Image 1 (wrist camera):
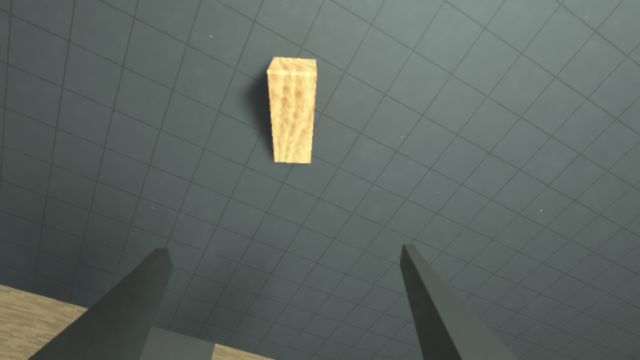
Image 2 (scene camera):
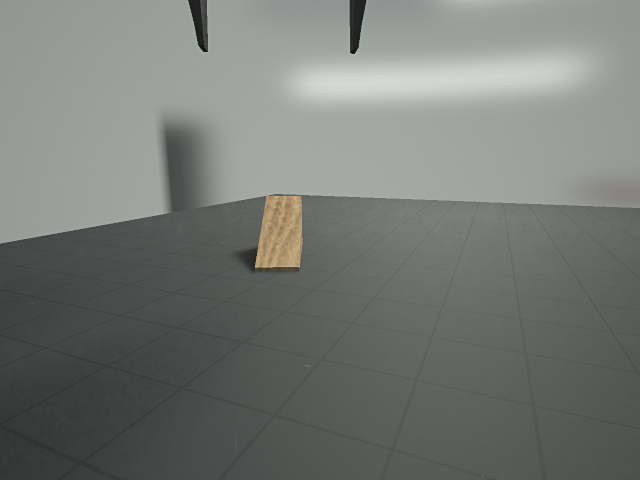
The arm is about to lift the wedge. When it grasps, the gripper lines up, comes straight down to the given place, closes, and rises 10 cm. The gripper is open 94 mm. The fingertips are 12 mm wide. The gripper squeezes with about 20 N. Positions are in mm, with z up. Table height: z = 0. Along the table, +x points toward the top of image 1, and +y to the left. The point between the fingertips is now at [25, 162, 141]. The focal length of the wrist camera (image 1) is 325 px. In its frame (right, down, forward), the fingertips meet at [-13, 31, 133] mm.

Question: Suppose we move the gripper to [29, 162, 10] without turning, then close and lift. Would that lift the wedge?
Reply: Yes.

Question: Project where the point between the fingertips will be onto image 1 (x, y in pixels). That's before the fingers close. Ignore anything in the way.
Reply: [297, 127]

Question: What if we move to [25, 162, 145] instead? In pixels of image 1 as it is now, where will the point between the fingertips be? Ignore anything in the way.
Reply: [286, 263]

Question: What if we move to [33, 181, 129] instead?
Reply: [242, 222]

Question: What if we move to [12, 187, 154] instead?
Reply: [224, 305]
